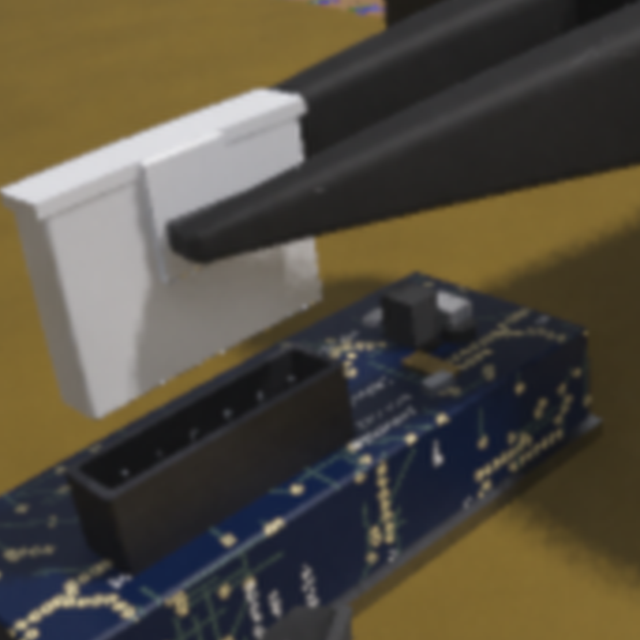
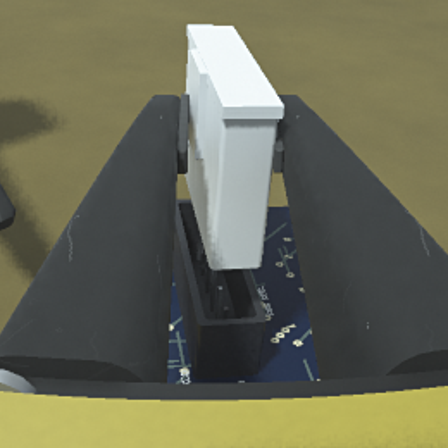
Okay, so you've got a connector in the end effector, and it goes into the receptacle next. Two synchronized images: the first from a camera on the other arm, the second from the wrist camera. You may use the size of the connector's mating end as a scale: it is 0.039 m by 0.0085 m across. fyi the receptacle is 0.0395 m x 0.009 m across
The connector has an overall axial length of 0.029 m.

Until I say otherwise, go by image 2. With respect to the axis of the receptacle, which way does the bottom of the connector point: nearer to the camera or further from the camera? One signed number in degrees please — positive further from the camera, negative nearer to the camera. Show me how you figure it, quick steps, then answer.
If it were straight, the connector would be seen about 59° from end-on
It's seen about 59° from end-on
Its top leans 59 - 59 = 0°
Answer: 0
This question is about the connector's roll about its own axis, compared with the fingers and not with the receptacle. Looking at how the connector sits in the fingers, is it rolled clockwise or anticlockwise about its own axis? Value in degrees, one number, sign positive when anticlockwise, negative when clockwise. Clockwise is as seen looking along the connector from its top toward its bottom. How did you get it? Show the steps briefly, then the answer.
Across its bottom, its midline runs from (193, 209) to (239, 208)
Square in the fingers, that would run from (193, 207) to (239, 210)
So it's rolled about 8° anticlockwise
Answer: +8
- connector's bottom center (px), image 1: (196, 348)
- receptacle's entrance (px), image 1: (208, 413)
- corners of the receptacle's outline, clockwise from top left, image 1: (75, 468), (294, 347), (334, 364), (111, 491)
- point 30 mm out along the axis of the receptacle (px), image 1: (169, 211)
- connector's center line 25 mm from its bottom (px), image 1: (163, 172)
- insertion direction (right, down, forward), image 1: [0.05, 0.83, 0.56]
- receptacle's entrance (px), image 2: (213, 253)
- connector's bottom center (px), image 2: (216, 209)
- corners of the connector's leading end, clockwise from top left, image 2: (180, 161), (221, 160), (261, 268), (210, 271)
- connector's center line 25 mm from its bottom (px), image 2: (226, 83)
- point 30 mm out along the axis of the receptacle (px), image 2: (225, 111)
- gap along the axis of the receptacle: 10.2 mm
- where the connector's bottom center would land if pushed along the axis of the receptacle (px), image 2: (212, 254)
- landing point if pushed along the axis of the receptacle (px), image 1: (210, 413)
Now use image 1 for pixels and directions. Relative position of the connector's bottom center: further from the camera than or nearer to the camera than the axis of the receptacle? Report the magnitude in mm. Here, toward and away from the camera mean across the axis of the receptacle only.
nearer, 0.1 mm
